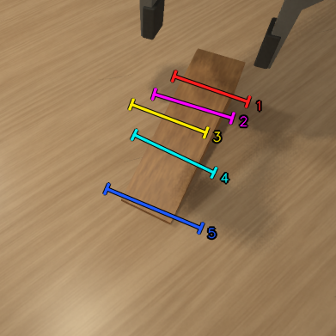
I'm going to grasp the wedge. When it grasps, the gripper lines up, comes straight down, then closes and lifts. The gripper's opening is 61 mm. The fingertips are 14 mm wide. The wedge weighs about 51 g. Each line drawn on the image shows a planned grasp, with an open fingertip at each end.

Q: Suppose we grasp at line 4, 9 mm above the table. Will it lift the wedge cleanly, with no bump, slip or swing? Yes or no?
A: Yes
